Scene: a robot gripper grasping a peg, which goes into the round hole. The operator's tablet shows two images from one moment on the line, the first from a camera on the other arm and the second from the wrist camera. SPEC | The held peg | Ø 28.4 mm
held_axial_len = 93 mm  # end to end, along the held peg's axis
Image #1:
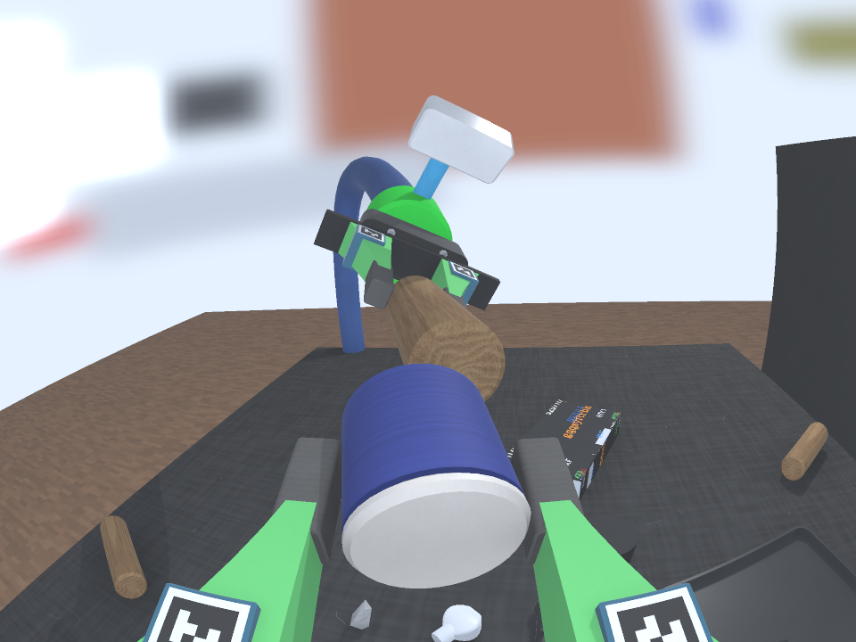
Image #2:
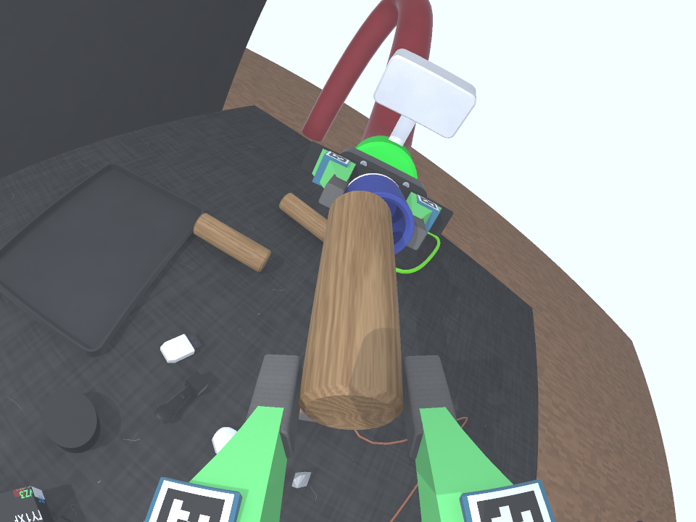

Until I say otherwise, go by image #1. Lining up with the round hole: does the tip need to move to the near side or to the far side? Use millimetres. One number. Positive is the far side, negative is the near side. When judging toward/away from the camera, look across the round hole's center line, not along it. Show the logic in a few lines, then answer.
Image #1: tip at x=459, y=370, round hole at x=414, y=423
Image #2: tip at x=359, y=215, round hole at x=378, y=227
Let g be the gap along the axis, d the offset away from image #1's camera, and s the offset to the right in image #1
s ≈ 15.5 mm
In image #1 it looks 12.1 mm out along the axis: 0.66 g - 0.75 d + 0.08 s = 12.1
In image #2 it looks -7.3 mm out along the axis: 0.42 g + 0.54 d - 0.73 s = -7.3
Solving: g = 13.2 mm, d = -2.8 mm
Answer: +2.8
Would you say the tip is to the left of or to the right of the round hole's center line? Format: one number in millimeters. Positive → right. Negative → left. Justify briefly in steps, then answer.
Tip at x=459, y=370, round hole at x=414, y=423
Gap along the axis ≈ 13.2 mm
Pushed straight in, it lands at x=470, y=398
Its miss has a component of 61.2 px right
Scale that way ≈ 3.94 px/mm
Offset = 61.2 / 3.94 = 15.5 mm
Answer: +15.5
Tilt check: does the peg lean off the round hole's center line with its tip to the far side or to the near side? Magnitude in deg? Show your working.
Tip at x=459, y=370
50 mm back along its center line: x=428, y=325
If it were straight, that would be at x=430, y=298
The difference has a component of 23.8 px to the far side
At about 2.31 px/mm, that's 23.8 / 2.31 = 10.3 mm
Its back end leans asin(10.3 / 50) = 12° that way, so its tip points to the near side
Answer: 12° to the near side
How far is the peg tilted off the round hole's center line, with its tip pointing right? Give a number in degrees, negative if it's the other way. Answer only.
+4
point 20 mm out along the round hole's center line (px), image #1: x=406, y=380
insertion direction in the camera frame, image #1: [0.15, 0.44, -0.88]
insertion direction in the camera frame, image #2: [-0.02, -0.50, 0.87]
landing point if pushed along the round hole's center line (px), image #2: x=358, y=205
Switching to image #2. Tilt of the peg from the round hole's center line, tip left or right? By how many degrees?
7° right
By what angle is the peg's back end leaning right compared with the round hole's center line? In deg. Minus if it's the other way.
-7
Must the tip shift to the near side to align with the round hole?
no
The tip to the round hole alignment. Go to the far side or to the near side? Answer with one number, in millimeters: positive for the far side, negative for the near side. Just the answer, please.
+13.9
